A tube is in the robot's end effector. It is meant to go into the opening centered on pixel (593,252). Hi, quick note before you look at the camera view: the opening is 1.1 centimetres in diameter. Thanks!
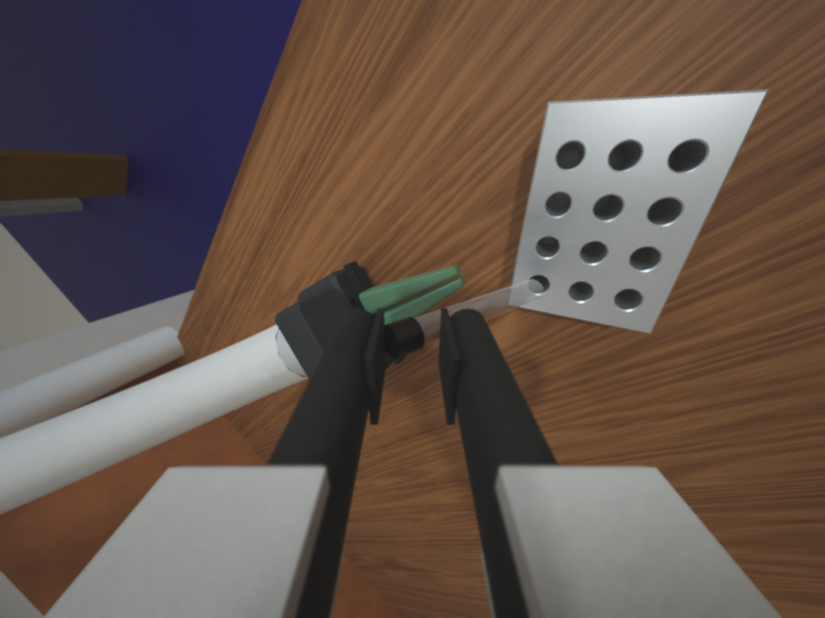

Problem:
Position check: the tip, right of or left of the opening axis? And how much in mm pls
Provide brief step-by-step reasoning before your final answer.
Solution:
Tip at [534, 289], opening at [593, 252]
Gap along the axis ≈ 16.7 mm
Pushed straight in, it lands at [536, 278]
Its miss has a component of 58.6 px left
Scale that way ≈ 2.23 px/mm
Offset = 58.6 / 2.23 = 26.3 mm
Answer: left, 26.3 mm

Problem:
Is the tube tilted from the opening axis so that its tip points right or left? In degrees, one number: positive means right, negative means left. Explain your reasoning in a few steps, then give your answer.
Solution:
Tip at [534, 289]
50 mm back along its center line: [460, 316]
If it were straight, that would be at [524, 337]
The difference has a component of 64.7 px left
At about 2.71 px/mm, that's 64.7 / 2.71 = 23.9 mm
Its rear end leans asin(23.9 / 50) = 29° that way, so its tip points right
Answer: +29

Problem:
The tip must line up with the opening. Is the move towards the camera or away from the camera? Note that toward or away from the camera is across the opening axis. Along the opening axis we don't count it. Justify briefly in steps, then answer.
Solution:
Tip at [534, 289], opening at [593, 252]
Gap along the axis ≈ 16.7 mm
Pushed straight in, it lands at [536, 278]
Its miss has a component of 19.0 px away from the camera
Scale that way ≈ 1.89 px/mm
Offset = 19.0 / 1.89 = 10.1 mm
Answer: towards
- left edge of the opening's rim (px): [580, 254]
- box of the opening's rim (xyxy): [580, 241, 607, 264]
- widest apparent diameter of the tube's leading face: 19 px
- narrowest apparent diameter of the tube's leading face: 16 px
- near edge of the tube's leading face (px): [534, 280]
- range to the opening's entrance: 16.2 cm
